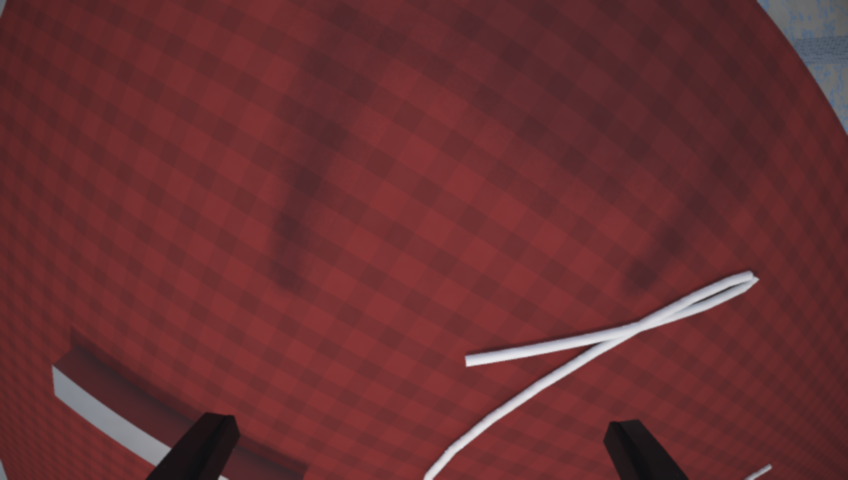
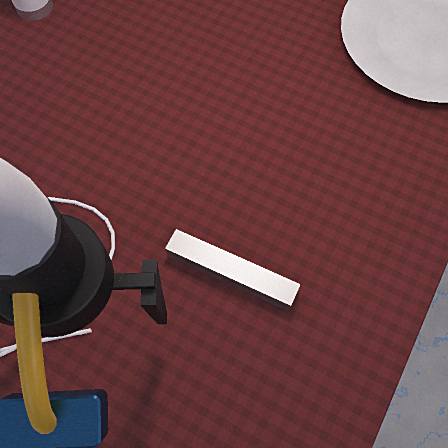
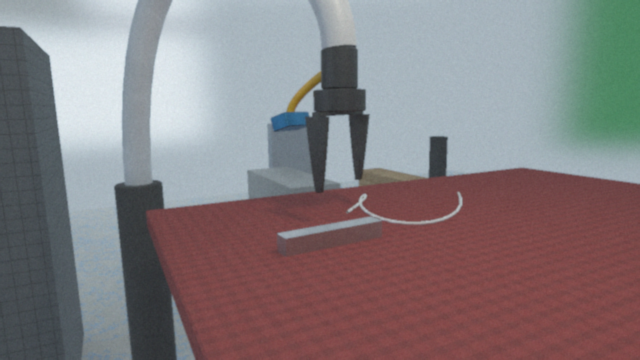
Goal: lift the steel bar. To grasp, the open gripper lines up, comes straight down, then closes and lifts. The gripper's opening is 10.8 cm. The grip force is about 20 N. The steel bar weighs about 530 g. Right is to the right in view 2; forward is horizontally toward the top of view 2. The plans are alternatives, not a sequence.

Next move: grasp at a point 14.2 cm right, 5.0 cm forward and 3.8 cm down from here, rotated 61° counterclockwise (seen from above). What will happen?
It's held firmly, and lifts cleanly.

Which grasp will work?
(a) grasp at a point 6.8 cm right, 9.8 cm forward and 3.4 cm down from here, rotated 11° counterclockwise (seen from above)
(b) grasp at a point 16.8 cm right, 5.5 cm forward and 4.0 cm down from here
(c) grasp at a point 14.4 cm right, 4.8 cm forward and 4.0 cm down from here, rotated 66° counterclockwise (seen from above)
(c)

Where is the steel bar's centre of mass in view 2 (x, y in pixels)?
[231, 269]

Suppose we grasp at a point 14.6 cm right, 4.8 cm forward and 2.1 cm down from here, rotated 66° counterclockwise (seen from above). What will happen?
The fingers miss it, and close on air.

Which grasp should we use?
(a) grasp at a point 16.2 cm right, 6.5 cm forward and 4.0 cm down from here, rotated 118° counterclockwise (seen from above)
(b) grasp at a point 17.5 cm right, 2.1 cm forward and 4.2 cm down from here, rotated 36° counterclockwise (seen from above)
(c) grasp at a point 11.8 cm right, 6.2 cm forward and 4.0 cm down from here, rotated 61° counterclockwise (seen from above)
(c)

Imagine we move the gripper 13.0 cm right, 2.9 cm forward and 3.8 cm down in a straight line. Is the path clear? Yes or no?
No

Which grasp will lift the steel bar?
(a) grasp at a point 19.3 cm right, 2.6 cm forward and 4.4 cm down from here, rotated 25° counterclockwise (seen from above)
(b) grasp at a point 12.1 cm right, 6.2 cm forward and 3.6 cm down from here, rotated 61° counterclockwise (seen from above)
(b)

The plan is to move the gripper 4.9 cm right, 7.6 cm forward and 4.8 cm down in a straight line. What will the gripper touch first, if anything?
The steel bar

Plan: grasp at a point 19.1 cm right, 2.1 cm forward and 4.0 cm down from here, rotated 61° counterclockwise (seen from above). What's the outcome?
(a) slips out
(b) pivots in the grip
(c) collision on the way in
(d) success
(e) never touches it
e

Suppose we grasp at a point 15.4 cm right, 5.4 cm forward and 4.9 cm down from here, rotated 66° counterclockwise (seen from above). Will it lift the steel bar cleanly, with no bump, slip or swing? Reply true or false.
false
